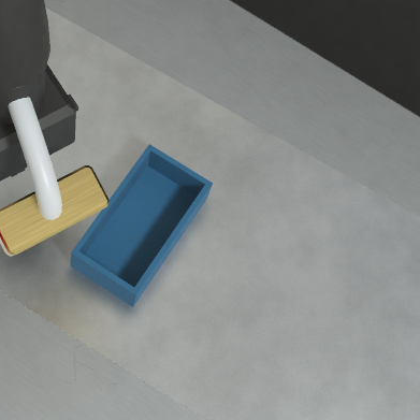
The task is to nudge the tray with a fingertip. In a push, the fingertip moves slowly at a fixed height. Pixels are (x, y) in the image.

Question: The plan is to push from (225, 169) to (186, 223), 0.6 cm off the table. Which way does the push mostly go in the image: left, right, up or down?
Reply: down

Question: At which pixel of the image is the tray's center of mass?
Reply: (140, 226)

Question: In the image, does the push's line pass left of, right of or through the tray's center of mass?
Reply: Right of it

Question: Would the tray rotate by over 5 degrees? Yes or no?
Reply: Yes
